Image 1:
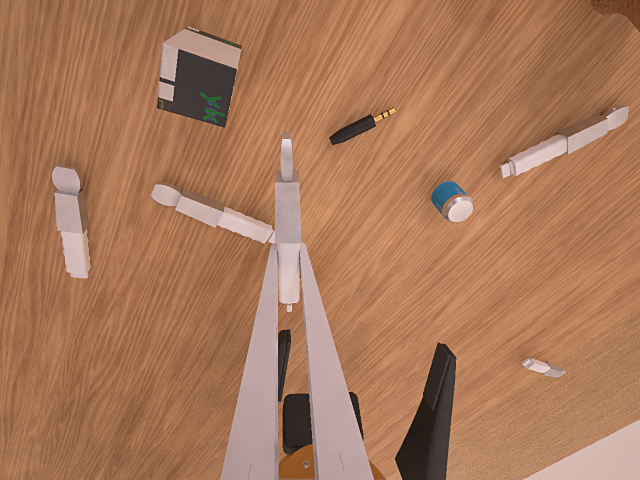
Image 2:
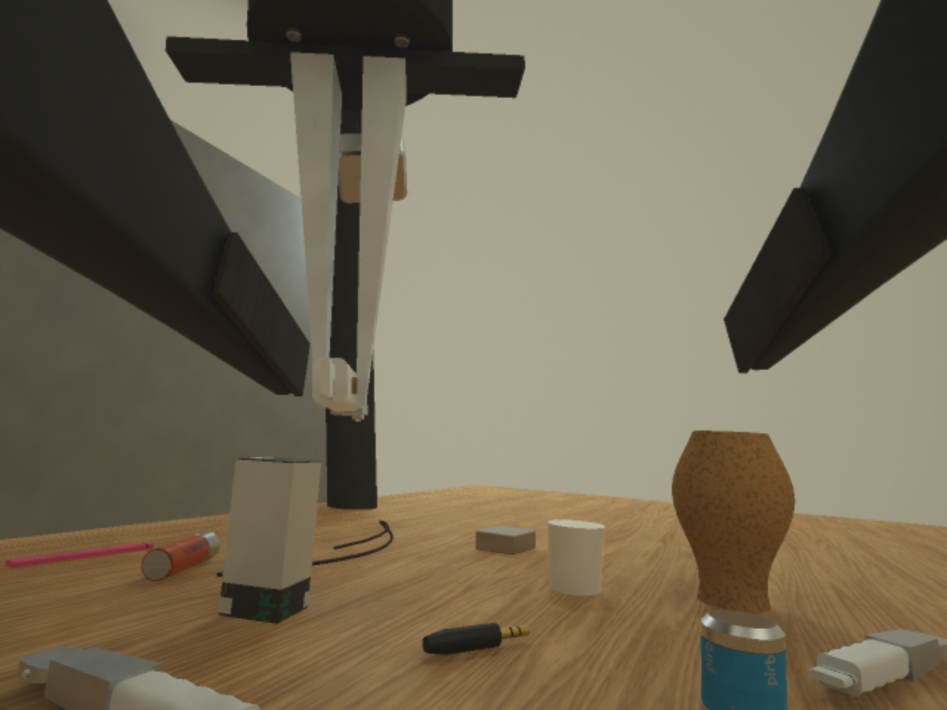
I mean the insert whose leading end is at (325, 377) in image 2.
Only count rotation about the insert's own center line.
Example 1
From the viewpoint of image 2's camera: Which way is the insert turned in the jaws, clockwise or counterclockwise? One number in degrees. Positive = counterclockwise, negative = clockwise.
+2
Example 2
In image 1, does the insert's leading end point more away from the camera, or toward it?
Away
